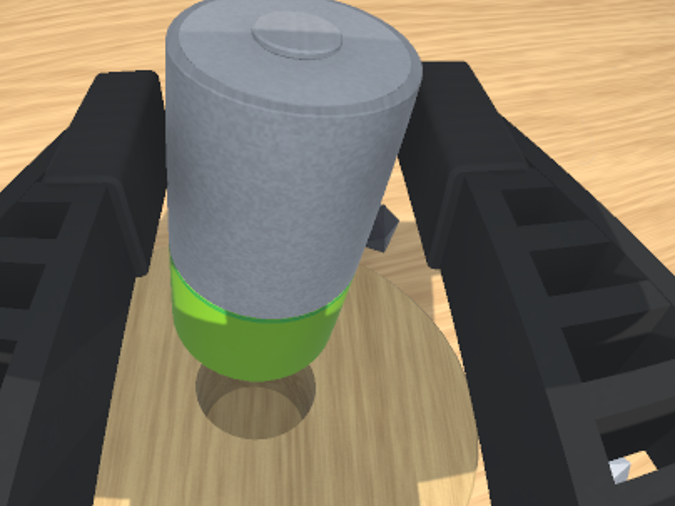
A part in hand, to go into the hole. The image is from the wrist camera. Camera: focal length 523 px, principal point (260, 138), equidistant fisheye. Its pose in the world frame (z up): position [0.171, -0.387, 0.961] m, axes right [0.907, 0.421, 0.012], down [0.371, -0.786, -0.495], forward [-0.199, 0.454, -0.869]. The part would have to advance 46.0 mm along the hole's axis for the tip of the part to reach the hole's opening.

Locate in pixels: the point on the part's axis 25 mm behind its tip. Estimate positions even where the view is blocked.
(266, 230)

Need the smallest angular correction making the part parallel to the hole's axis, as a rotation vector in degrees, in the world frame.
[1, -4, 2]

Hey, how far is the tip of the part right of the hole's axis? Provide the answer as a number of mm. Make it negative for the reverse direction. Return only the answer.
-1

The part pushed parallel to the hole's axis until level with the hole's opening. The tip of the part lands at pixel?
(251, 400)

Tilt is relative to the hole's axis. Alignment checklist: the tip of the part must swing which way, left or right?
right

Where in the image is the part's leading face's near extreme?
(251, 381)

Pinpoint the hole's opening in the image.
(255, 384)

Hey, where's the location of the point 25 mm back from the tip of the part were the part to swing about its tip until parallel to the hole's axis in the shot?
(255, 228)

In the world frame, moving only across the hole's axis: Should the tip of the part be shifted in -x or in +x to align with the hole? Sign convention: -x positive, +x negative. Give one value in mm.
1

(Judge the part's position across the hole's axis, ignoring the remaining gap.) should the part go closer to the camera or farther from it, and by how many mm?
farther from the camera, 5 mm

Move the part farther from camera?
Yes

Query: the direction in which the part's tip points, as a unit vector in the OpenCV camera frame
[-0.10, 0.78, 0.62]

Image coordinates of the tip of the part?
(253, 310)

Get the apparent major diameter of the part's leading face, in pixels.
160

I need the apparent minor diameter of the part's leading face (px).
132

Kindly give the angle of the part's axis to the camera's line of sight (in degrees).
33.3

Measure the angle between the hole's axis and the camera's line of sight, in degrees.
25.6

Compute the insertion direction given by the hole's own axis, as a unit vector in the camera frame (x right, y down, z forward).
[-0.02, 0.79, 0.61]
